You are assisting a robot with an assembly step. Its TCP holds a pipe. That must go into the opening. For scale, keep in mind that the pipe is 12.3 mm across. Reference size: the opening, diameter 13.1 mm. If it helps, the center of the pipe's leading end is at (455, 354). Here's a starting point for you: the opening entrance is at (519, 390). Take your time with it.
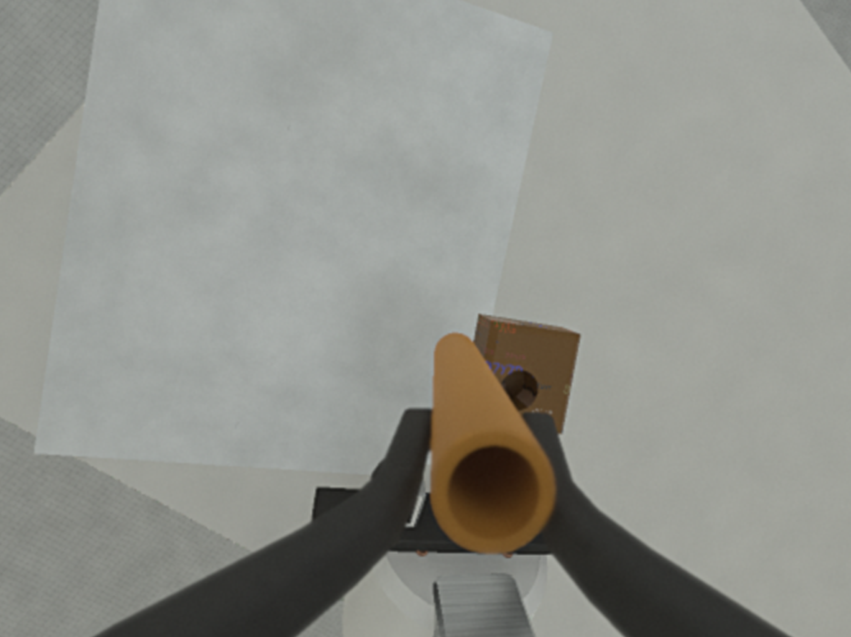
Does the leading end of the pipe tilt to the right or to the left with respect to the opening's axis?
right

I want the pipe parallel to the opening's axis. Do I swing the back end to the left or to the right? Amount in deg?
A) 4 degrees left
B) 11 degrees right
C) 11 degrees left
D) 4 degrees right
B

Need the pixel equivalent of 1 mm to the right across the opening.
3.0

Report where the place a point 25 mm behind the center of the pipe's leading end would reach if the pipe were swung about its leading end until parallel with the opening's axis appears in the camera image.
(481, 379)

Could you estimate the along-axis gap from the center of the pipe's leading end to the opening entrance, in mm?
8 mm

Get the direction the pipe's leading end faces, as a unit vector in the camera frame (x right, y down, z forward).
[-0.05, 0.03, 1.00]

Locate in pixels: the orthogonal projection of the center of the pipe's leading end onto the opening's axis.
(529, 398)

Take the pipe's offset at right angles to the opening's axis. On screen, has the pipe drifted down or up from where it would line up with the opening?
Up

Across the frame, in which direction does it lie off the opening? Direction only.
left

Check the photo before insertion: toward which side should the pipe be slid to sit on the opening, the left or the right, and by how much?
The right, 23 mm

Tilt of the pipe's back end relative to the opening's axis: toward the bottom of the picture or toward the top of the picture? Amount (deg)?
up, 5 degrees

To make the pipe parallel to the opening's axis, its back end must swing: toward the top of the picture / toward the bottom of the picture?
down
